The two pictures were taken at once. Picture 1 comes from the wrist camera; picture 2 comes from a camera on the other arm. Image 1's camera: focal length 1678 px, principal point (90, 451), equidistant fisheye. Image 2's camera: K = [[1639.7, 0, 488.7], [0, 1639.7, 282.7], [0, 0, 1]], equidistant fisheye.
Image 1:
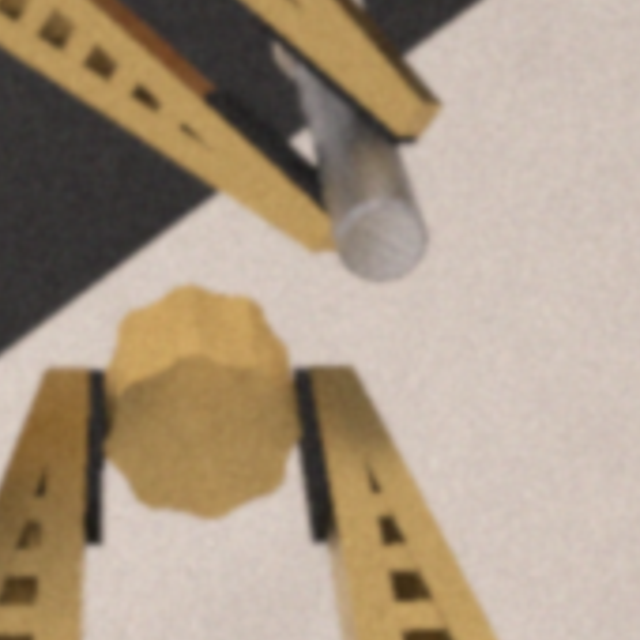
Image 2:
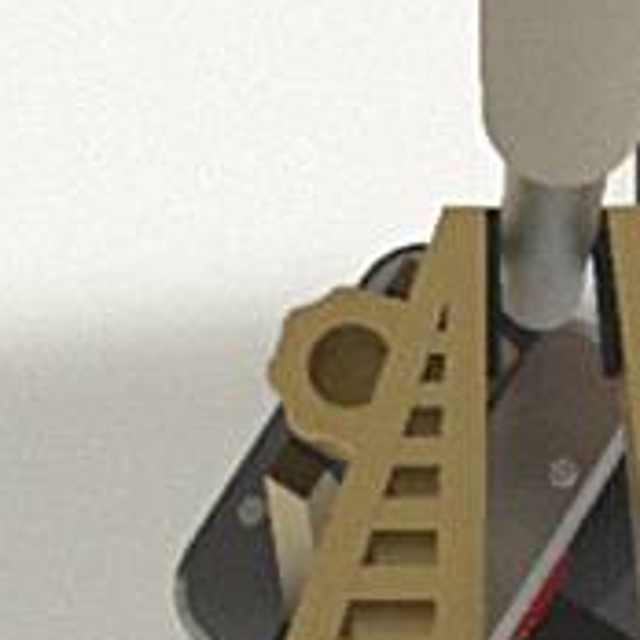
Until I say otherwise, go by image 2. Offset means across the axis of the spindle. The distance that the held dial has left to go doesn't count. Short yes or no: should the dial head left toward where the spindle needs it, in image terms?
No
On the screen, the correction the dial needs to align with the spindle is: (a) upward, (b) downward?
(a) upward
